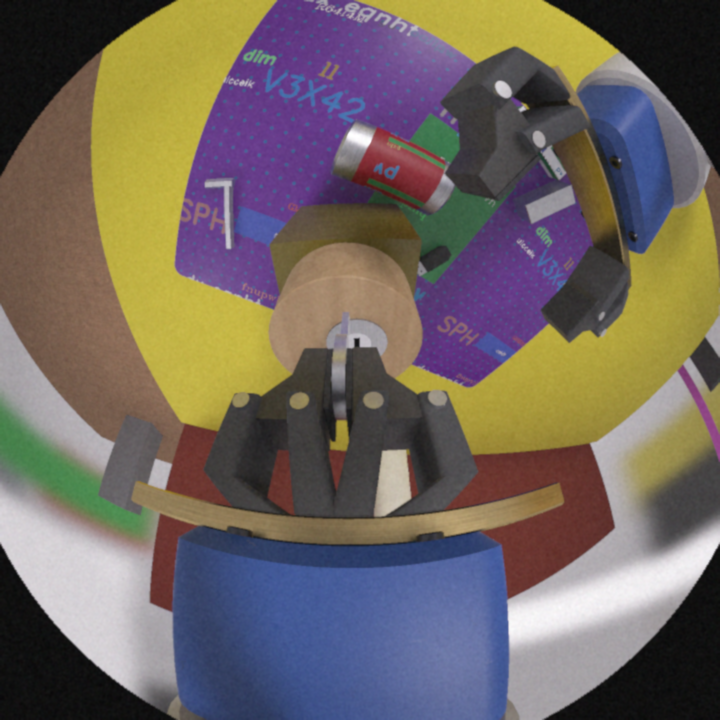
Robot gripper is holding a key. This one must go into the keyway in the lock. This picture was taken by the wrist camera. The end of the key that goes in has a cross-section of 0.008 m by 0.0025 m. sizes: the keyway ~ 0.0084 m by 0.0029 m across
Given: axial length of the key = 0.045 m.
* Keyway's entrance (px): [356, 344]
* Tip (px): [346, 315]
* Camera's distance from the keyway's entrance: 12.2 cm
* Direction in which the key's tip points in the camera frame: [0.00, -0.74, 0.67]
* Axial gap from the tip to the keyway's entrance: 7 mm
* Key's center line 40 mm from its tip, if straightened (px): [343, 398]
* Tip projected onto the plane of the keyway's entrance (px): [347, 305]

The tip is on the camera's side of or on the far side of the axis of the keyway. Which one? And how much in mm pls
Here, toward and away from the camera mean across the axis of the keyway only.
Camera's side, 23 mm

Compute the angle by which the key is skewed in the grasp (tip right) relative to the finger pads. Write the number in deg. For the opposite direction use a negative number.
1
